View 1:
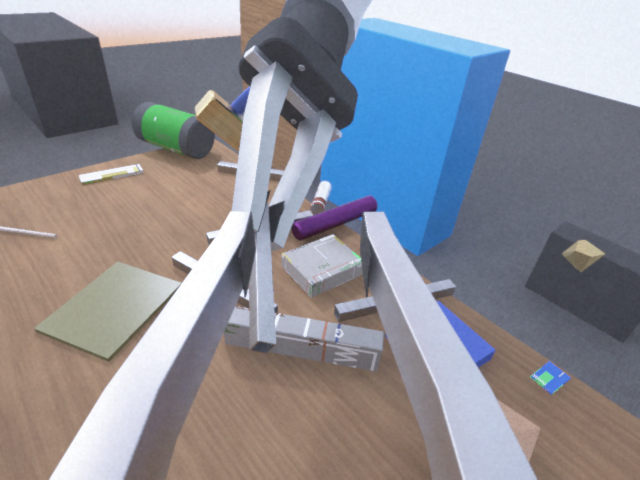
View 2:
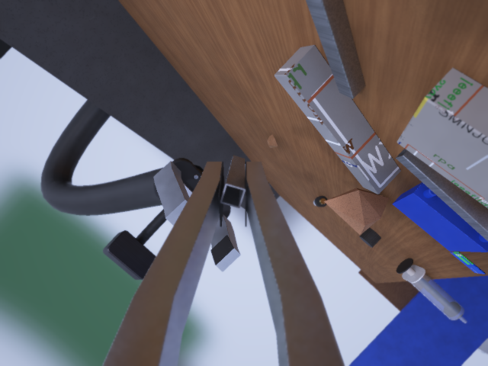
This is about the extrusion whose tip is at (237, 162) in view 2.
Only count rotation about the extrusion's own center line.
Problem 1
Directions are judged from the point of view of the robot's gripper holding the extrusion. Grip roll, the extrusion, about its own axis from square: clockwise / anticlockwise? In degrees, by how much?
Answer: Clockwise, 17°
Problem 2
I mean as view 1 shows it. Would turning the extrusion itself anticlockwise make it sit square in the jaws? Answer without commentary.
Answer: No
